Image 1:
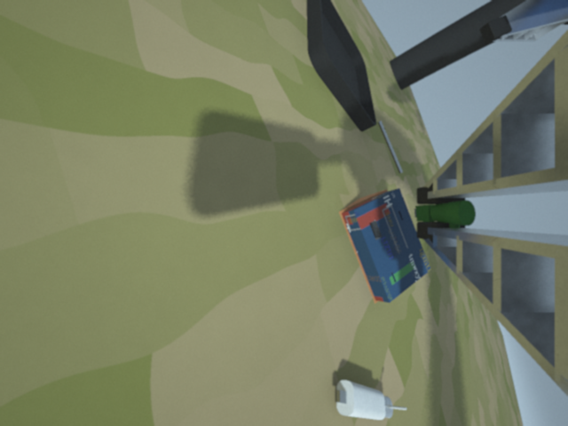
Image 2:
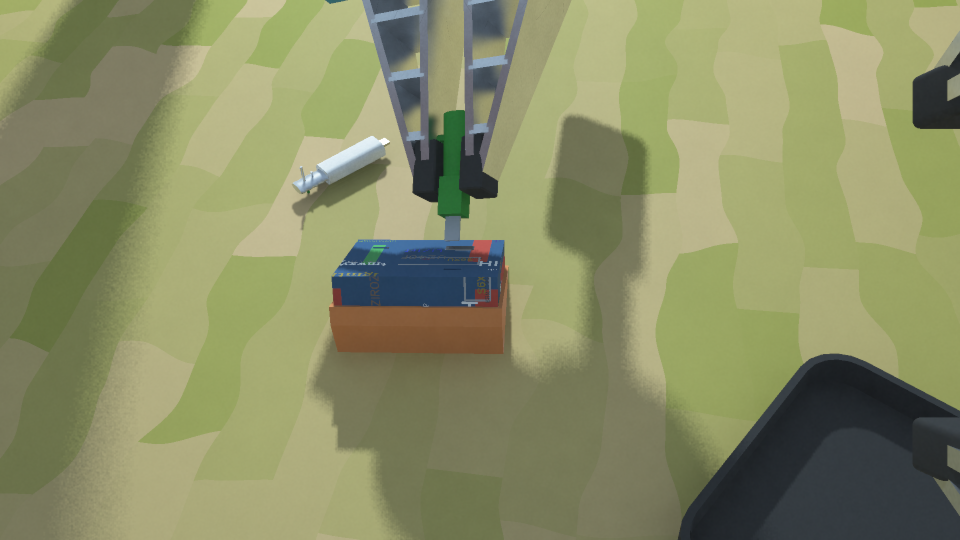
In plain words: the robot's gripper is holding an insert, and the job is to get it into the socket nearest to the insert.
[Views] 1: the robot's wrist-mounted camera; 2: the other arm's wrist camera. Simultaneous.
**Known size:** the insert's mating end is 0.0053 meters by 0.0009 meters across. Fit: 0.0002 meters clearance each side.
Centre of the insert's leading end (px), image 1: (415, 213)
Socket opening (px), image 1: (401, 215)
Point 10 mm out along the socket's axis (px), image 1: (415, 213)
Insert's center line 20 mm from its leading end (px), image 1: (434, 213)
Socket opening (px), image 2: (452, 269)
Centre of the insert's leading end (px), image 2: (451, 240)
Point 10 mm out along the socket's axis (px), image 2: (451, 240)
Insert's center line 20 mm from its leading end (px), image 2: (455, 183)
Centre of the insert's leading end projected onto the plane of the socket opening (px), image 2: (452, 269)
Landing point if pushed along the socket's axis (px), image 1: (400, 215)
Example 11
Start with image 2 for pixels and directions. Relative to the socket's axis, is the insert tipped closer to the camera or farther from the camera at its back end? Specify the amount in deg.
28° farther
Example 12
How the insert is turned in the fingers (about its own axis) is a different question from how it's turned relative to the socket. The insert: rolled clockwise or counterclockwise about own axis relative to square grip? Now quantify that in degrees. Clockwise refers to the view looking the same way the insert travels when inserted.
Can't tell exactly from this view: probably between 13° clockwise and 17° counterclockwise. A closer look or another angle would help.
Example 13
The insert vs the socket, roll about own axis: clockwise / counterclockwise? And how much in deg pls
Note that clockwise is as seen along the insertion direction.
Unclear from this view: somewhere between 27° clockwise and 3° counterclockwise. I'd look again from closer, or from another side.
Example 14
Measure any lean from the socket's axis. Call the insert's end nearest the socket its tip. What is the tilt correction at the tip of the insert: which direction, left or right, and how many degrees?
Right, 5°
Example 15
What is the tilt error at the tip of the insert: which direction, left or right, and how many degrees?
Left, 5°
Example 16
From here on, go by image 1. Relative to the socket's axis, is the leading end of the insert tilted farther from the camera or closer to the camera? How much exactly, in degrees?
28° farther
